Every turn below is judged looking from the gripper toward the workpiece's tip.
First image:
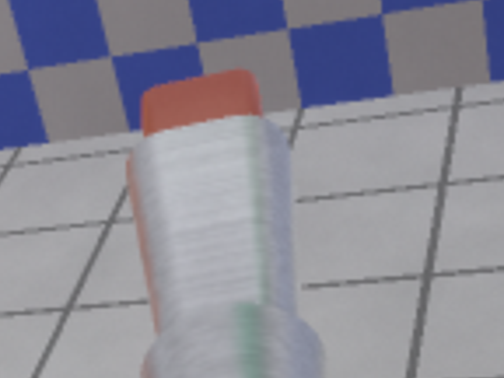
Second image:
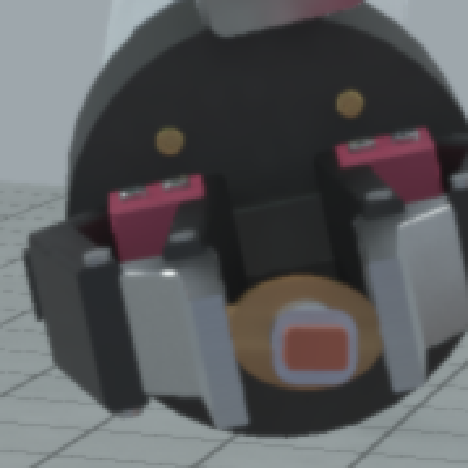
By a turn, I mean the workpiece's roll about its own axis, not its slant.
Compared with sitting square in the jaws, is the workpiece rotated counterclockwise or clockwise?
counterclockwise
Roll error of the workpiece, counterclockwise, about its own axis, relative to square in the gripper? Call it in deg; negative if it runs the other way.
12
